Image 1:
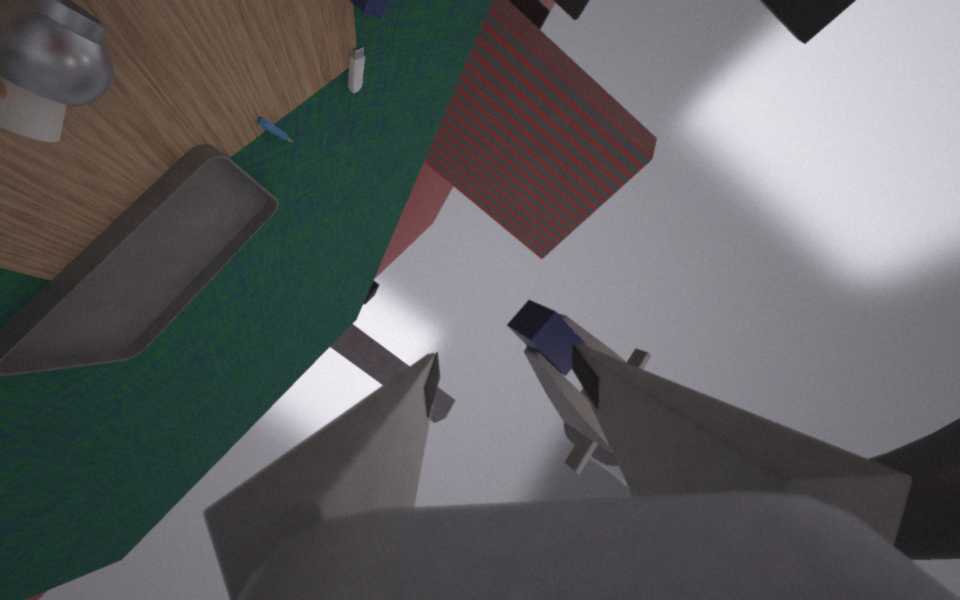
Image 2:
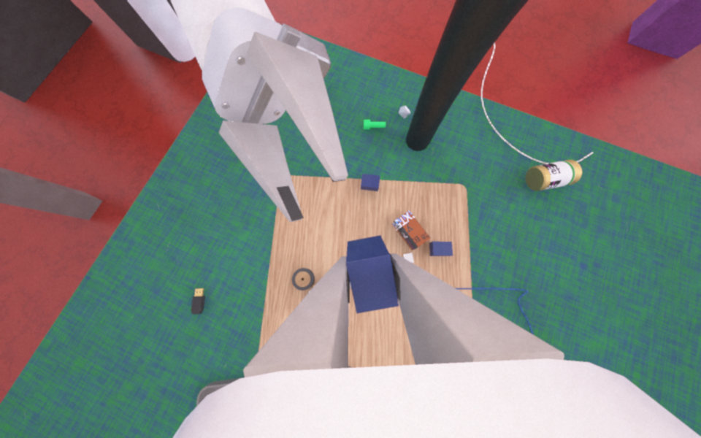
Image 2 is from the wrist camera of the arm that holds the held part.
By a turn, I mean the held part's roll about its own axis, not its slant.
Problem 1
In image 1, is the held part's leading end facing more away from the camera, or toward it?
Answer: Toward
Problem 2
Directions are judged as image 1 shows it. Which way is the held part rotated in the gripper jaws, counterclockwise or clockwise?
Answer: Clockwise
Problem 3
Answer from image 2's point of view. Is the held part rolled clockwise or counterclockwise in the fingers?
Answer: Counterclockwise
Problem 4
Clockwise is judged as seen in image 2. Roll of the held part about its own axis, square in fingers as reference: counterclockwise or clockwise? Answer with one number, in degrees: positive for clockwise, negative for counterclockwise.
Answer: -8
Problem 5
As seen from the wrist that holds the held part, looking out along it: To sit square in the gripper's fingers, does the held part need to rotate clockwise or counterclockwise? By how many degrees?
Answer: Clockwise, 8 degrees
